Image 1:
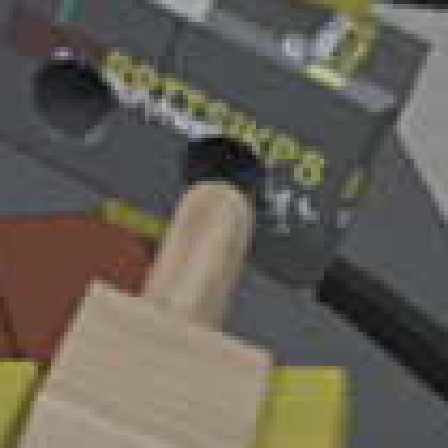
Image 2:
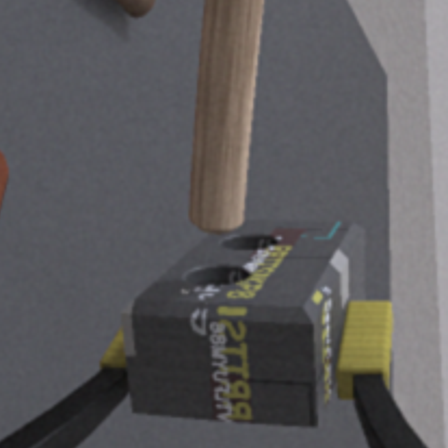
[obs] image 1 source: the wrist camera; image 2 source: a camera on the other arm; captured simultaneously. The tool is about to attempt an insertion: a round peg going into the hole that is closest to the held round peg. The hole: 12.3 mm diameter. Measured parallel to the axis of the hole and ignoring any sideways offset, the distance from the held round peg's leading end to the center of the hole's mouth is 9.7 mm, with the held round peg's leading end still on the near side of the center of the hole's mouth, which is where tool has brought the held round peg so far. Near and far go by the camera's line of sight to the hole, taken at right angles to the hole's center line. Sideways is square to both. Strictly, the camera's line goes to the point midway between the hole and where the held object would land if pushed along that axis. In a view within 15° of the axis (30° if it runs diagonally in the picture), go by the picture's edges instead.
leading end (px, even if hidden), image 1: [216, 213]
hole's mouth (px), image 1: [222, 177]
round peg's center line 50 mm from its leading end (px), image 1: [148, 400]
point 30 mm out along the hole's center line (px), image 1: [143, 287]
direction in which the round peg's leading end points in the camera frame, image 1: [-0.01, -0.30, 0.95]
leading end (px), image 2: [215, 226]
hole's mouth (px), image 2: [217, 274]
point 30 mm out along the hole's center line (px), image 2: [209, 110]
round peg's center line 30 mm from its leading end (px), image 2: [228, 61]
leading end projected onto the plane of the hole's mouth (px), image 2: [218, 278]
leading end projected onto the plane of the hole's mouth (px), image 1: [240, 180]
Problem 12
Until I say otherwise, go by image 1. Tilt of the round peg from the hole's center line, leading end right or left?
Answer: left
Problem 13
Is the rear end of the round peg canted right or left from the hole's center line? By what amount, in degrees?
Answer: right, 6 deg
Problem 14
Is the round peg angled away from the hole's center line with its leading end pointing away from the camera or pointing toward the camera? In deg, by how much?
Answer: away, 10 deg
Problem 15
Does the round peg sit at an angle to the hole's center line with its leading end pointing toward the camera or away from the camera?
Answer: away
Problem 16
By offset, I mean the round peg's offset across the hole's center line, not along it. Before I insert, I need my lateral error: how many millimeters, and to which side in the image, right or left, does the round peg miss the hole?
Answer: 2.1 mm, right
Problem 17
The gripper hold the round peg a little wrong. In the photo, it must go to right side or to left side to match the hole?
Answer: Left side
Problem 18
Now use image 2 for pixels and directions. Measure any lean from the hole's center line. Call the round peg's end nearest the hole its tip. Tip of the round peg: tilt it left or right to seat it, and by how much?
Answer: Right by 6°
